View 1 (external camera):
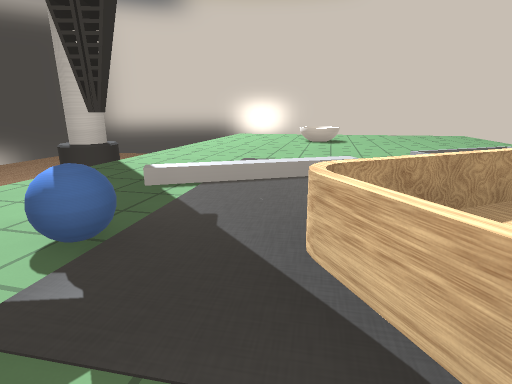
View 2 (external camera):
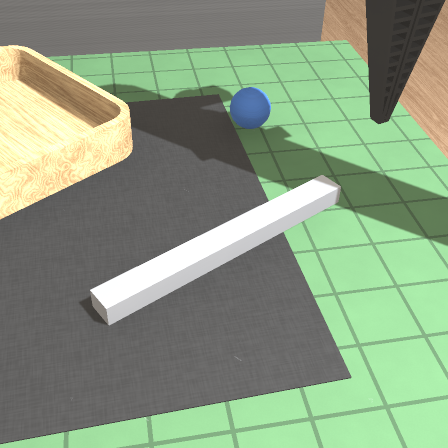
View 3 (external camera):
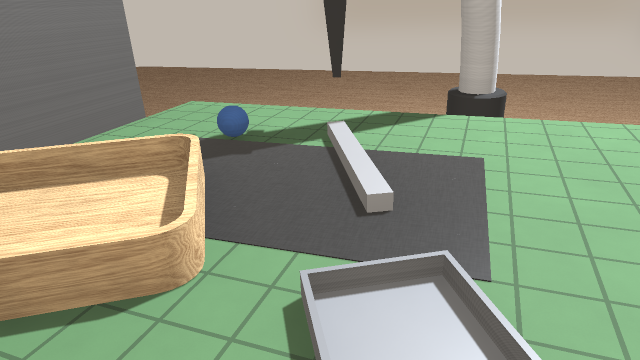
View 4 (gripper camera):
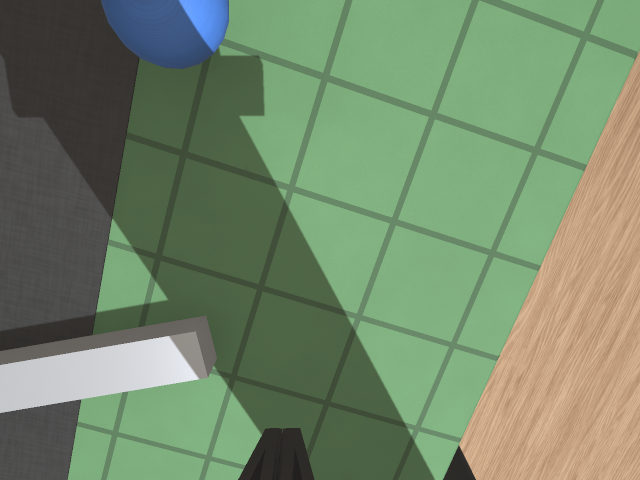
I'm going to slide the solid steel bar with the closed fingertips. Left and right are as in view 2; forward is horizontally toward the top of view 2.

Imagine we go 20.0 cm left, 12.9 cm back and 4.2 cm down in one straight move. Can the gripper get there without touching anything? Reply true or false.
true
